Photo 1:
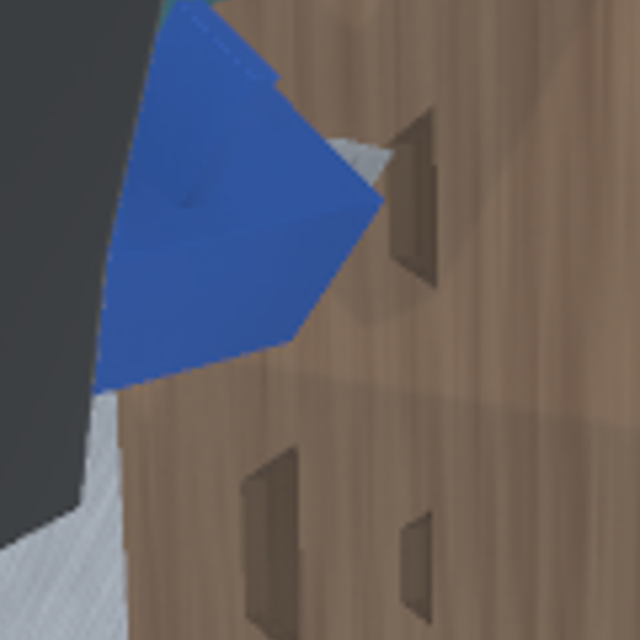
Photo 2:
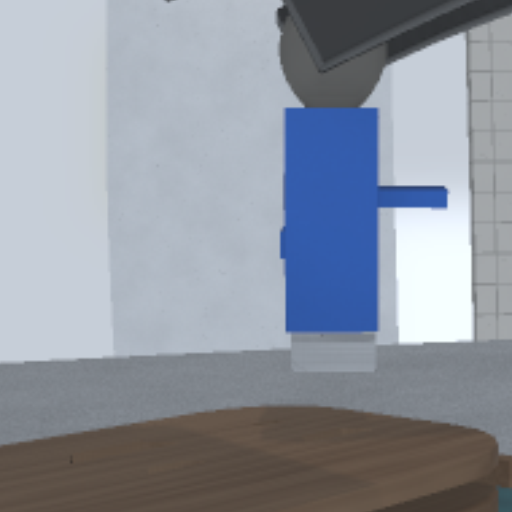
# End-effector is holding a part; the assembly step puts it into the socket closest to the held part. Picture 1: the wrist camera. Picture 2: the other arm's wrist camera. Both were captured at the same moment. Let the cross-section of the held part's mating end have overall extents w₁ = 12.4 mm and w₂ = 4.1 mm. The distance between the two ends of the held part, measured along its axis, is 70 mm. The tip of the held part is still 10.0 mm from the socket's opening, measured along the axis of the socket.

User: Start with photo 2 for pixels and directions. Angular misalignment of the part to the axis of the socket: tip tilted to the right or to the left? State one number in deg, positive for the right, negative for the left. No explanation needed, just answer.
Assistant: -1
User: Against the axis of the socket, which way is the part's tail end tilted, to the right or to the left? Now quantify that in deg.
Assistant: right, 1°
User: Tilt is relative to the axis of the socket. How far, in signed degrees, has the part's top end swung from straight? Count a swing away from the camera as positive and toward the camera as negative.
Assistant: -9°
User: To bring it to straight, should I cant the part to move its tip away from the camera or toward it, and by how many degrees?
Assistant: Tip toward the camera, 9°
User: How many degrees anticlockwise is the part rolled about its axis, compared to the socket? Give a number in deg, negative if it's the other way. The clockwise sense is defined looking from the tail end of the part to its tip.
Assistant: -43
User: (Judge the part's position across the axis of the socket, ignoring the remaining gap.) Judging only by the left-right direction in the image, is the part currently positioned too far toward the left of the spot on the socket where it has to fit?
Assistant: No
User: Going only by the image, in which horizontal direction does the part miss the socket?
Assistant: Rightward
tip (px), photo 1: (332, 200)
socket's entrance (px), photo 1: (411, 199)
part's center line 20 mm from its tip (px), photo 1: (161, 237)
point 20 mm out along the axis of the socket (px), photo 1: (225, 211)
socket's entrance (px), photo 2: (331, 433)
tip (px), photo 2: (334, 368)
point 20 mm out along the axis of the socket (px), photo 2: (325, 301)
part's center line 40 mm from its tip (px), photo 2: (333, 95)
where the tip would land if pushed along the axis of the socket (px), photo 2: (337, 434)
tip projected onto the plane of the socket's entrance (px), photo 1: (422, 194)
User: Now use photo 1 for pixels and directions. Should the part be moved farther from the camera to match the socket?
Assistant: Yes
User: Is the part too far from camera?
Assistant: No
